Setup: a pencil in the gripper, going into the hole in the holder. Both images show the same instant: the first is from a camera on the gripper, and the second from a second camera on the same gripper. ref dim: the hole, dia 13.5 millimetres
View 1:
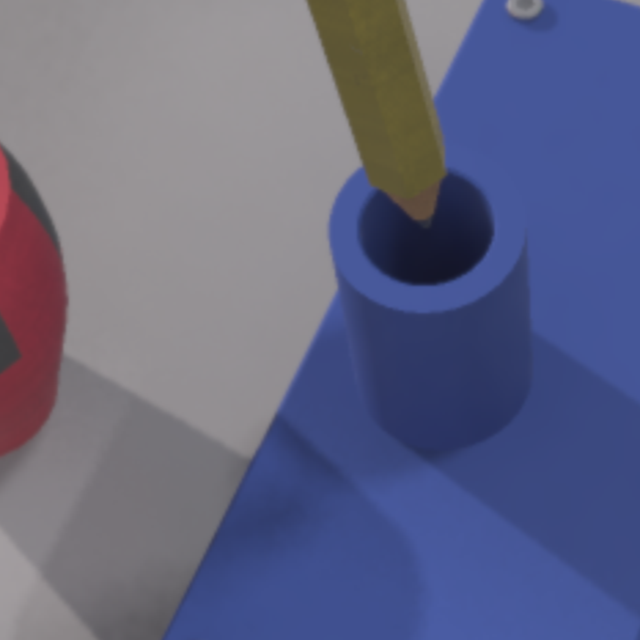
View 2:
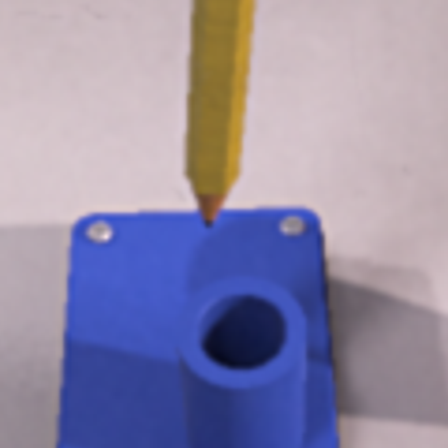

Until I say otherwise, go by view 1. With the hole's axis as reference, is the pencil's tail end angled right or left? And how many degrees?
5° left
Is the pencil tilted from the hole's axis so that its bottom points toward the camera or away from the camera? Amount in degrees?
0°
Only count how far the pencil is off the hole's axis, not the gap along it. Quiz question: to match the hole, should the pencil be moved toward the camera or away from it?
Away from it
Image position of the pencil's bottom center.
(426, 224)
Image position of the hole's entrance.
(426, 225)
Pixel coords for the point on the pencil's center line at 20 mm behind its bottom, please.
(390, 108)
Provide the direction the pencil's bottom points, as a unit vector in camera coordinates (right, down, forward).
[0.22, 0.44, 0.87]
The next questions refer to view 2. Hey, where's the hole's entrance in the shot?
(241, 330)
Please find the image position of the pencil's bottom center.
(208, 226)
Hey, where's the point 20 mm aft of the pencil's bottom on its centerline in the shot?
(214, 133)
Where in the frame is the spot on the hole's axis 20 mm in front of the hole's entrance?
(239, 254)
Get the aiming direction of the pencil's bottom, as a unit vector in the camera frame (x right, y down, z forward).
[-0.11, 0.67, 0.73]
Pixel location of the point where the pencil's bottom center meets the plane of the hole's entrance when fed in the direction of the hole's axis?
(211, 286)
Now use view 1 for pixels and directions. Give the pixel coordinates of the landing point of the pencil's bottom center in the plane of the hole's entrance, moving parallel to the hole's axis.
(435, 306)
